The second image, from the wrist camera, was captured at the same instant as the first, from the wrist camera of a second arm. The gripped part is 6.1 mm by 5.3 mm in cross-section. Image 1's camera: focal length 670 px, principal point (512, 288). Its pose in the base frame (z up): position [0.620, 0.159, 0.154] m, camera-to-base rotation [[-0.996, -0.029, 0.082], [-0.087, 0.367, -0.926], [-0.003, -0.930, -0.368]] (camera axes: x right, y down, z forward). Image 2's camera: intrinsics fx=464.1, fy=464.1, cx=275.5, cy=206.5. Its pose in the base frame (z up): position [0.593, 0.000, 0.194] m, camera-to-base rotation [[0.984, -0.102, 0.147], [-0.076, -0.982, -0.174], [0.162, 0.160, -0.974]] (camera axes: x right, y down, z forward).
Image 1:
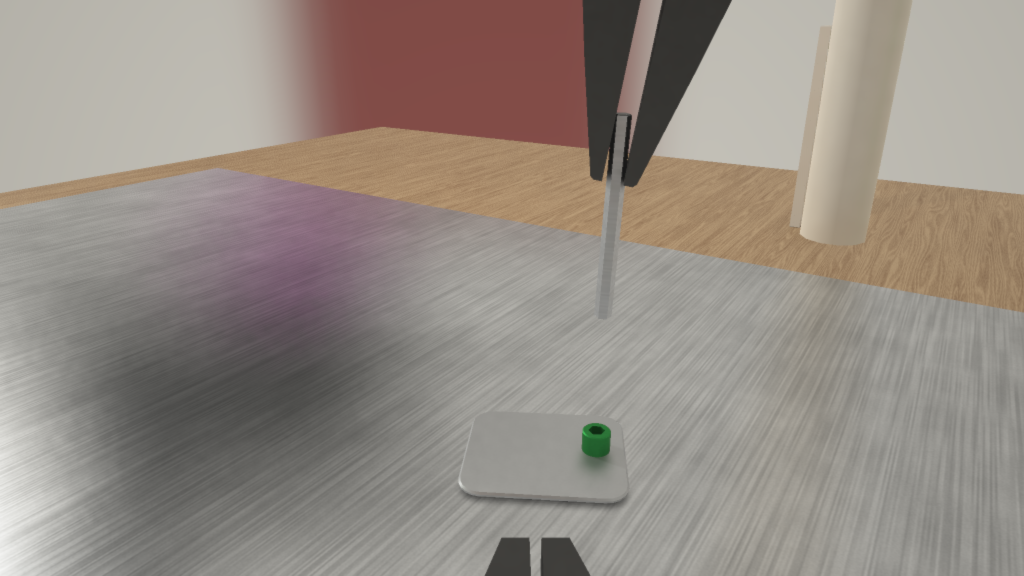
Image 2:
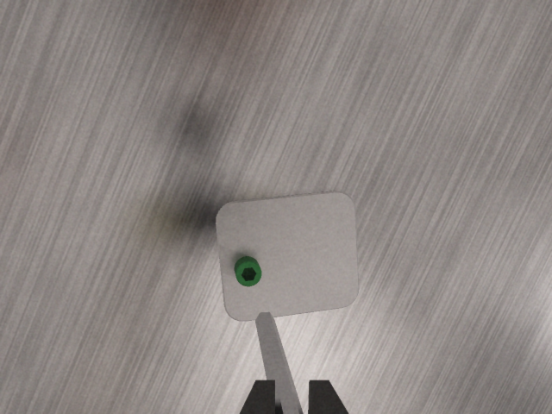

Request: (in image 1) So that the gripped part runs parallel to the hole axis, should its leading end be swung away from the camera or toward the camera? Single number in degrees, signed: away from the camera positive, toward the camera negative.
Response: -1
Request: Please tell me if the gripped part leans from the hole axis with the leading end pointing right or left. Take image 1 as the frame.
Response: left
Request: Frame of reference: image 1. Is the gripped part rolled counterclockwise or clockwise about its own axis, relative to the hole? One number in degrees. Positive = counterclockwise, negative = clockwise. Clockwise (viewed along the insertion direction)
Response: -4
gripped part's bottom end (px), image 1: (602, 316)
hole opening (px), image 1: (596, 430)
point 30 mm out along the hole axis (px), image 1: (600, 359)
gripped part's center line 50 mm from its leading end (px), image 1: (616, 176)
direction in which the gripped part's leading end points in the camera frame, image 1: [-0.04, 0.92, 0.39]
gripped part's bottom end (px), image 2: (264, 319)
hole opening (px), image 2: (248, 274)
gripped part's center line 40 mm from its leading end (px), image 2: (281, 387)
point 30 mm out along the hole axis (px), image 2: (257, 300)
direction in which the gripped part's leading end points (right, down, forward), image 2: [-0.12, -0.15, 0.98]
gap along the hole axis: 47 mm
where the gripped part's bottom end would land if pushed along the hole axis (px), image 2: (248, 274)
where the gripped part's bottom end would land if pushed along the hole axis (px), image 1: (596, 430)
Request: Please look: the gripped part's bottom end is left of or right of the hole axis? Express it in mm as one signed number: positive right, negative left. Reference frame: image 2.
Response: 0
